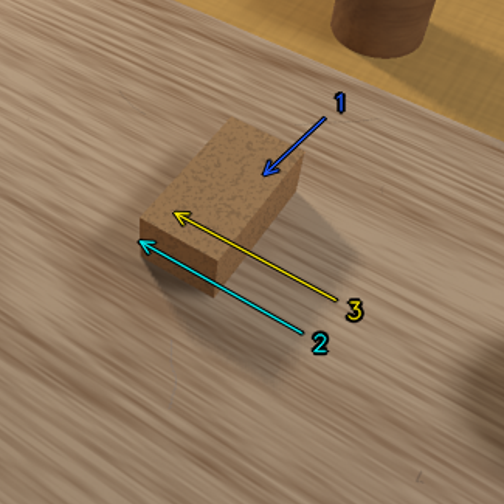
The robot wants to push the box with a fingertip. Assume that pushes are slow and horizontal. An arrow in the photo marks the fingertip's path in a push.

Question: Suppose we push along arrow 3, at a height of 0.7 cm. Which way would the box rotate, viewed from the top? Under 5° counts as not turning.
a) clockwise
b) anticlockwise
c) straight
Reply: a
